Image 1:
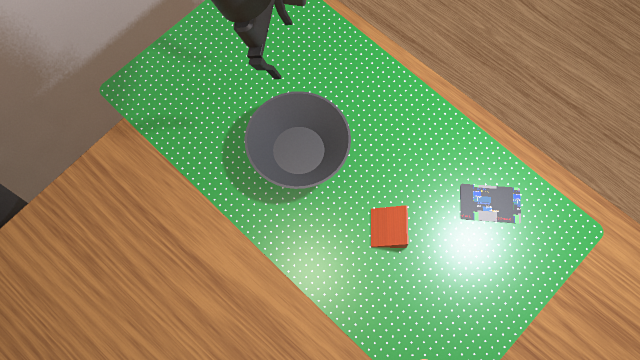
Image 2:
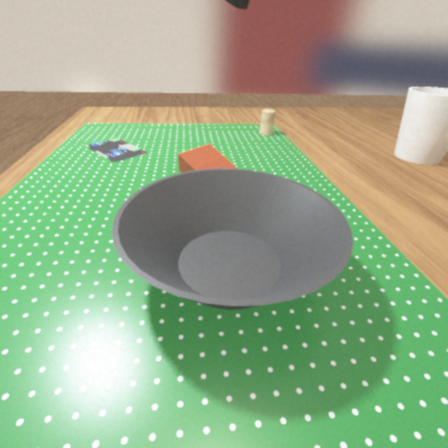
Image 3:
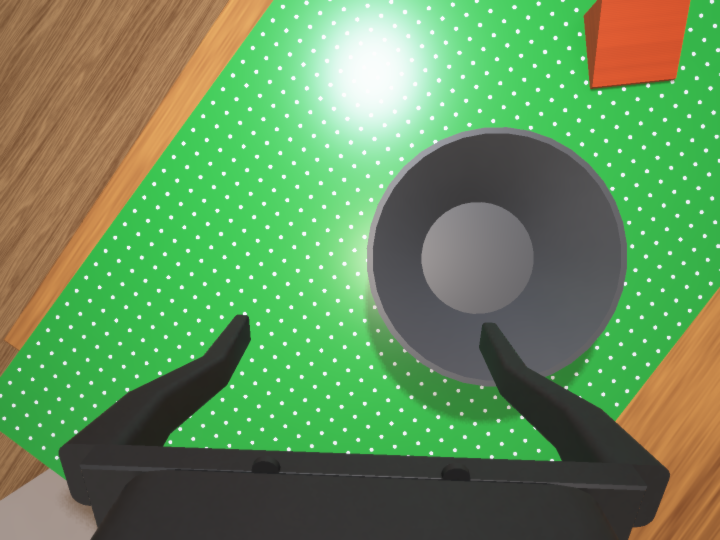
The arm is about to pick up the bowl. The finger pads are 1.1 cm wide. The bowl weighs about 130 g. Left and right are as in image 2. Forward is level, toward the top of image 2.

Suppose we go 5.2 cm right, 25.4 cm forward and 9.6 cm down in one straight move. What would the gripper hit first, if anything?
Nothing
